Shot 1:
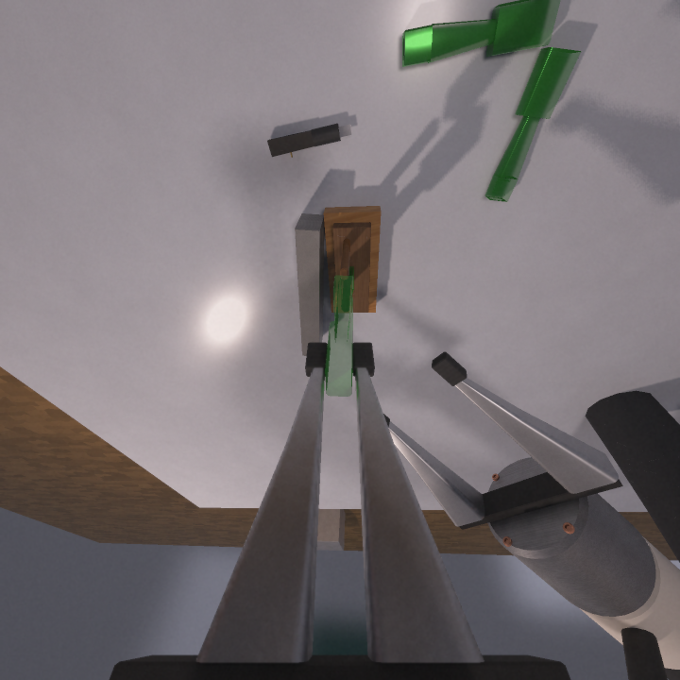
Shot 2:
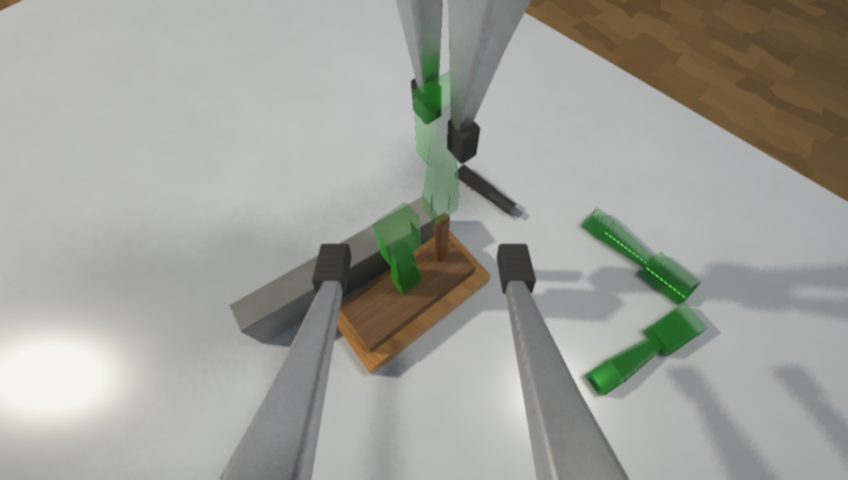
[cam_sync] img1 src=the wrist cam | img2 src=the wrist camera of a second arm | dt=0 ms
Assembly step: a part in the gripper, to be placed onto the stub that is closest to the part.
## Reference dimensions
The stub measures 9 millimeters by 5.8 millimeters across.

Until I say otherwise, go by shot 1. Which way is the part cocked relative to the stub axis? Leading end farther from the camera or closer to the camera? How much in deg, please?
0 degrees

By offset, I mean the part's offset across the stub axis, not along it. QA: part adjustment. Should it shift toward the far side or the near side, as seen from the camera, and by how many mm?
Near side, 2 mm

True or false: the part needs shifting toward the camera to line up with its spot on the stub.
True

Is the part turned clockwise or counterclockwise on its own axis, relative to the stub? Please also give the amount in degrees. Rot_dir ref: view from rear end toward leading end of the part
Clockwise, 2 degrees

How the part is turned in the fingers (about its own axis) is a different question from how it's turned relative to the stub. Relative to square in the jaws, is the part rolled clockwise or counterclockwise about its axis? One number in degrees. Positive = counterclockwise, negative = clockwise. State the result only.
0

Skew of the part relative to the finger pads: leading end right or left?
Right
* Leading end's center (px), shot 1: [343, 285]
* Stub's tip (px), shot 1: [344, 274]
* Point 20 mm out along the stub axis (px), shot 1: [342, 290]
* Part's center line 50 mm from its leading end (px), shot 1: [341, 336]
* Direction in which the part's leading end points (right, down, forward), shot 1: [0.03, -0.67, 0.74]
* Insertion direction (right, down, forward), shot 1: [0.05, -0.67, 0.74]
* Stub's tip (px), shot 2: [442, 218]
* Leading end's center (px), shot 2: [440, 209]
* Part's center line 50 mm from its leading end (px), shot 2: [442, 147]
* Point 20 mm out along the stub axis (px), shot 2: [442, 198]
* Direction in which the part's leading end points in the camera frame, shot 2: [0.01, 0.42, 0.91]
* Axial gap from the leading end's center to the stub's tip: 11 mm
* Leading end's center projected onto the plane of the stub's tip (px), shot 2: [439, 220]
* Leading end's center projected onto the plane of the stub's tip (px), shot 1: [344, 276]
